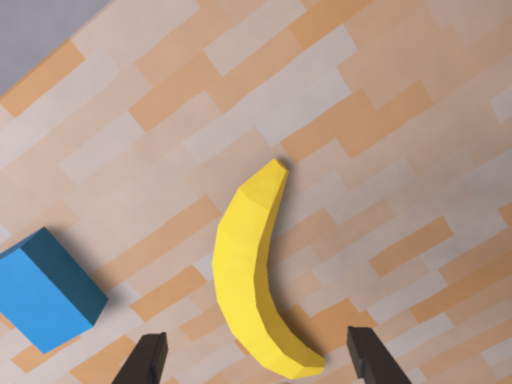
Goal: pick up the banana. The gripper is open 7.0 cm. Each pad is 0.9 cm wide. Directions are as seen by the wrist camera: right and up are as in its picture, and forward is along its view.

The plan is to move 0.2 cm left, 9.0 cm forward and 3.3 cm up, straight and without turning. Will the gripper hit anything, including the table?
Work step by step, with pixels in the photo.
Path of the gripper's tip: (257, 337) to (254, 229)
Height above the table: 10.3 cm to 0.7 cm
Nothing is in the way.
Answer: No.
